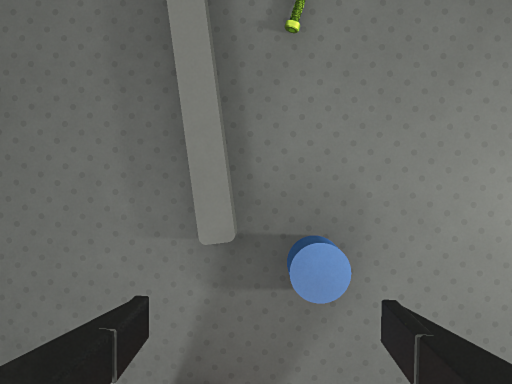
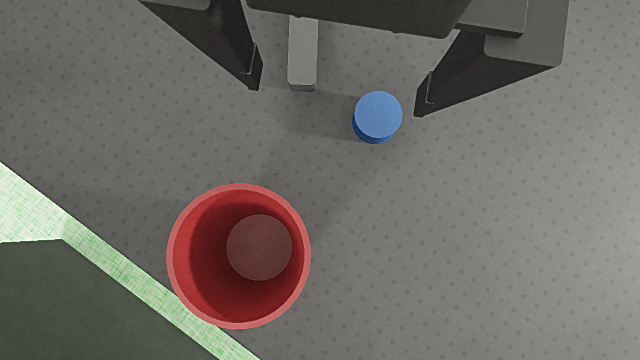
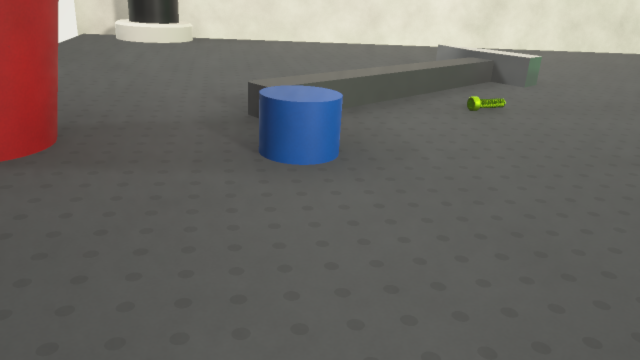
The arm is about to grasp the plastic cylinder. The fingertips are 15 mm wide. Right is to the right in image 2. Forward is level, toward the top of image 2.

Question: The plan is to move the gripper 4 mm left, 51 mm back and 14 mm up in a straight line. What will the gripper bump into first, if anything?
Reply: Nothing
